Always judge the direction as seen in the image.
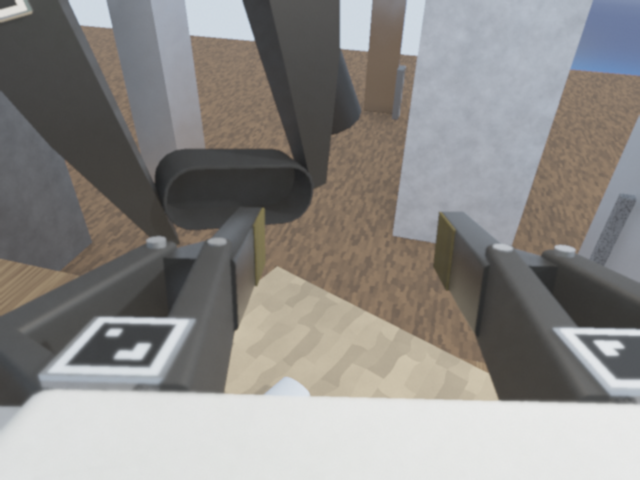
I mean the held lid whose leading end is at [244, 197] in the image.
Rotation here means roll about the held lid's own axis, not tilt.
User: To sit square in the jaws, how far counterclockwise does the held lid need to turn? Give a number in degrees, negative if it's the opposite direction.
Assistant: 22
